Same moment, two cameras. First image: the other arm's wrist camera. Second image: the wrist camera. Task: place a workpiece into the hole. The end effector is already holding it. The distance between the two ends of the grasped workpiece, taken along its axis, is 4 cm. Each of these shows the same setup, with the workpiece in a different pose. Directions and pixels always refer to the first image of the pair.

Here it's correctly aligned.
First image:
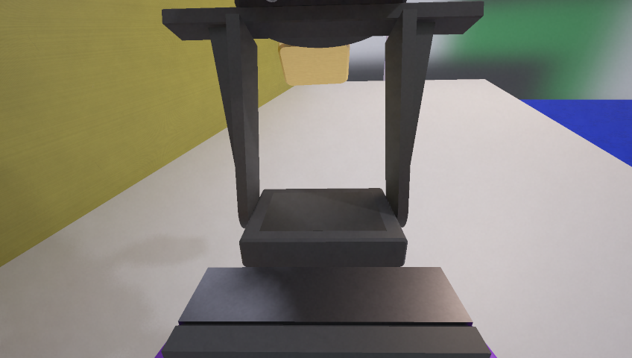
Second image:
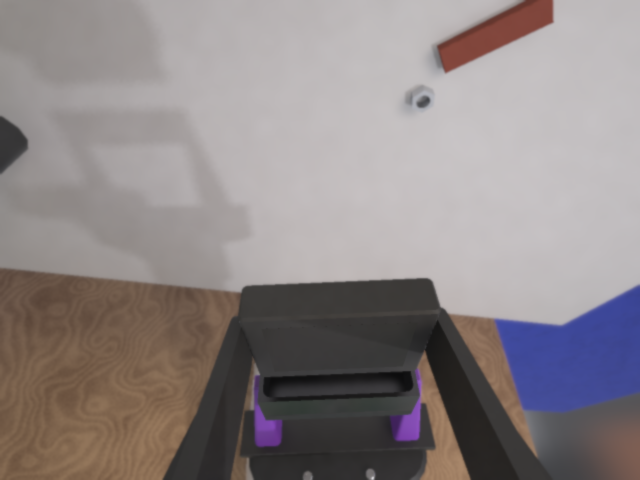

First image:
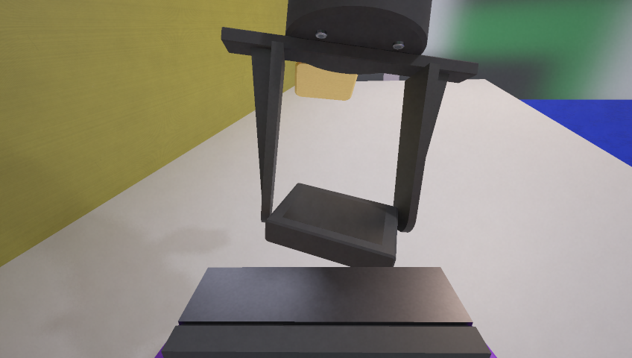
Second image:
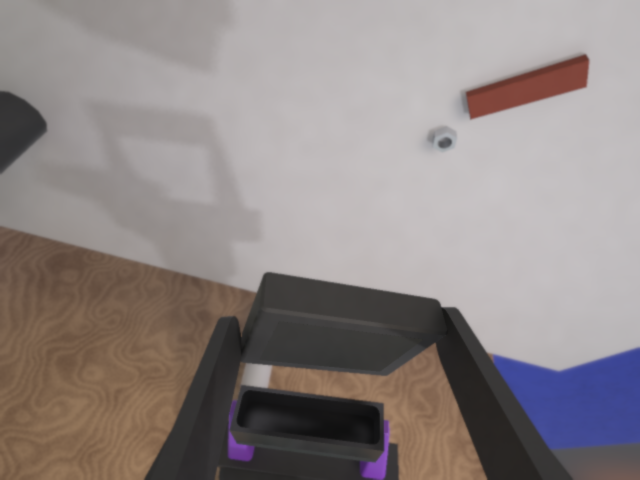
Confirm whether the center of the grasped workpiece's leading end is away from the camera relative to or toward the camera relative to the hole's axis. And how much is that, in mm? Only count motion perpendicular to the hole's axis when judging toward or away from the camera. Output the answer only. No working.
Away, 12.2 mm
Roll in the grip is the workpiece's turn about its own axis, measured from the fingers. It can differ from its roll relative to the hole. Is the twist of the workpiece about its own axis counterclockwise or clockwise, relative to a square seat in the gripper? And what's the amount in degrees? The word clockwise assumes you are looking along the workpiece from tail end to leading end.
Clockwise, 1 deg
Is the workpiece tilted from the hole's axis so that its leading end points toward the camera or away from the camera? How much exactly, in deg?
Away, 1 deg
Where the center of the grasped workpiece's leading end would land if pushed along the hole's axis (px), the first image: x=326, y=322
